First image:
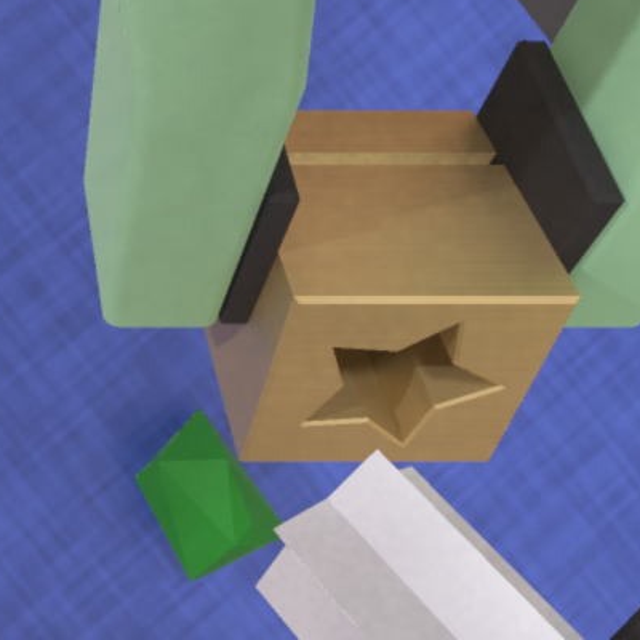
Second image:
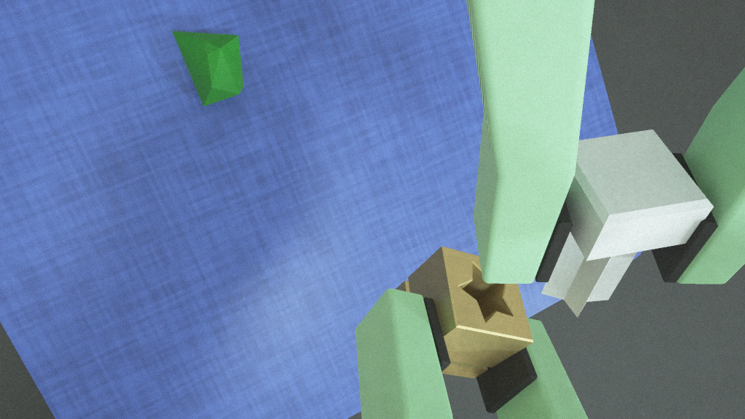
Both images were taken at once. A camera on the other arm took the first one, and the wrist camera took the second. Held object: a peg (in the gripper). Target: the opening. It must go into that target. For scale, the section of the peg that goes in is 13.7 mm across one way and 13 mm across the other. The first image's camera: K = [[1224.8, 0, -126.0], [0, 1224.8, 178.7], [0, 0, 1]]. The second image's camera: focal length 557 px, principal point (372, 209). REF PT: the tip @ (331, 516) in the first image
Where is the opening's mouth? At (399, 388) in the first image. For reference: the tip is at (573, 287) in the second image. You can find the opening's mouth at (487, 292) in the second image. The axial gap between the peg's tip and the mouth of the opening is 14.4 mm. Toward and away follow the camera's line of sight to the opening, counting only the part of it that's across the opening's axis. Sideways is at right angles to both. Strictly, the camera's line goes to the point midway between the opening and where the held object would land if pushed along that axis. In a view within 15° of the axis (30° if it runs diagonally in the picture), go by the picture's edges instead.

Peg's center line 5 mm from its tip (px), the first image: (386, 576)
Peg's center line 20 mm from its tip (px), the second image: (602, 228)
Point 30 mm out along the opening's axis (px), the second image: (585, 218)
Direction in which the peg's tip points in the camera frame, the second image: [0.01, 0.65, 0.76]
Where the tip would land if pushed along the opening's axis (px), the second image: (527, 317)
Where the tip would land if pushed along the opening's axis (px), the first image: (278, 352)

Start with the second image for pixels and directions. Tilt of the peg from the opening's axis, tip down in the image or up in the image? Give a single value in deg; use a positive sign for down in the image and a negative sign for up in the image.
18

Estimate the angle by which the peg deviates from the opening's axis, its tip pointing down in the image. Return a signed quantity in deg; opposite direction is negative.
18

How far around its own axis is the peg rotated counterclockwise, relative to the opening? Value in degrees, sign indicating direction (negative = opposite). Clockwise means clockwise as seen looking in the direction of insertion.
7

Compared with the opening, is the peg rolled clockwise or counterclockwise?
Counterclockwise

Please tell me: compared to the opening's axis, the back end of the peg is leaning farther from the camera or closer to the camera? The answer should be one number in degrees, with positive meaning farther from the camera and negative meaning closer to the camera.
-23

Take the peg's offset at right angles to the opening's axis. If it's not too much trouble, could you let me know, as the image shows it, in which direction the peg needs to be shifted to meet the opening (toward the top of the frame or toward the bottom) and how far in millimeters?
Toward the top of the frame, 9.4 mm

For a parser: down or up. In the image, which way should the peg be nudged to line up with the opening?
up

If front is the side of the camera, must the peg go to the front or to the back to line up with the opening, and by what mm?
To the front, 6.2 mm.

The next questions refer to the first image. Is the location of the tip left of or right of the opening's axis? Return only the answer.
Left

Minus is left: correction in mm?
7.6 mm
